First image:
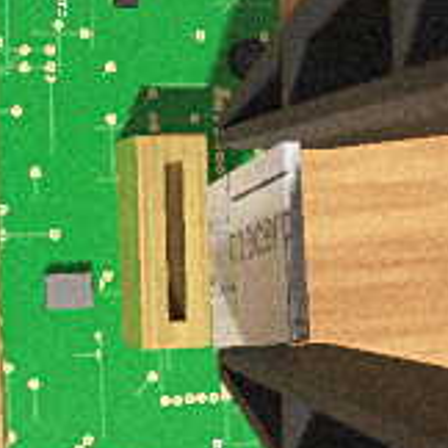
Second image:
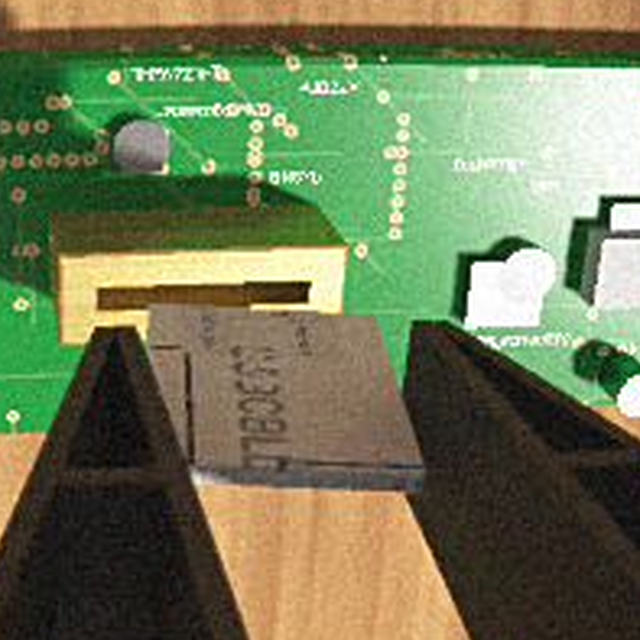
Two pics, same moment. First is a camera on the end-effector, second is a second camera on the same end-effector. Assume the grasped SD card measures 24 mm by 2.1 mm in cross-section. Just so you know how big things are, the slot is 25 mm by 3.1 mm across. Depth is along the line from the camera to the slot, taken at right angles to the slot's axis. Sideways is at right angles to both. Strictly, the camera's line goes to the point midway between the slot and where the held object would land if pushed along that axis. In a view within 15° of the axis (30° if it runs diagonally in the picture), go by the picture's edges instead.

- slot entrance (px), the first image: (175, 241)
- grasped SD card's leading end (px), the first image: (216, 268)
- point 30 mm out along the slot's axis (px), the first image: (240, 244)
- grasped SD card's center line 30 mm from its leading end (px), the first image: (291, 242)
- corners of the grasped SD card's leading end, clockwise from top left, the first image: (206, 187), (219, 187), (227, 351), (213, 351)
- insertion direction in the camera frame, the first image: [-0.30, -0.06, 0.95]
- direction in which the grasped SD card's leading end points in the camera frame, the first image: [-0.29, 0.08, 0.95]
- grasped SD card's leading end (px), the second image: (261, 316)
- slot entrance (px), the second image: (204, 295)
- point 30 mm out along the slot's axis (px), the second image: (259, 424)
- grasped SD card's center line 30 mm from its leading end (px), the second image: (284, 466)
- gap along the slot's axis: 0.0119 m
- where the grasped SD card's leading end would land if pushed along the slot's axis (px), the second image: (238, 273)
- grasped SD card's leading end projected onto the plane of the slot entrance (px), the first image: (192, 265)

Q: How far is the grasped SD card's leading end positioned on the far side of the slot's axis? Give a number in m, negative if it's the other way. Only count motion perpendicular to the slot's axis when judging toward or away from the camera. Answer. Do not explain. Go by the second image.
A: -0.0007

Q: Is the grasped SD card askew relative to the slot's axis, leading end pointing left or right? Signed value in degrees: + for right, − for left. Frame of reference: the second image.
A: 8

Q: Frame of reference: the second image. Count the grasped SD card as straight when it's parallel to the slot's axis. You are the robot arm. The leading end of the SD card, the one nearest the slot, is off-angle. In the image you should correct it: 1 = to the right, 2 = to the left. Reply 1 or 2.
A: 2

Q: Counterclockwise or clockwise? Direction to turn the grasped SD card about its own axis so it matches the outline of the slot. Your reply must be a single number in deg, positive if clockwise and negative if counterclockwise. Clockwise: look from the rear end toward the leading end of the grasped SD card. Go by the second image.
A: -1

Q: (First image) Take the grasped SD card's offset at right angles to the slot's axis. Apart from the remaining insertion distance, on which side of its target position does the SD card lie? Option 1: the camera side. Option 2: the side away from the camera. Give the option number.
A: 2

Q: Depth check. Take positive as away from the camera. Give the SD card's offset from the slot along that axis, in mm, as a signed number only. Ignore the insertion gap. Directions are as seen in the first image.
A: +3.1
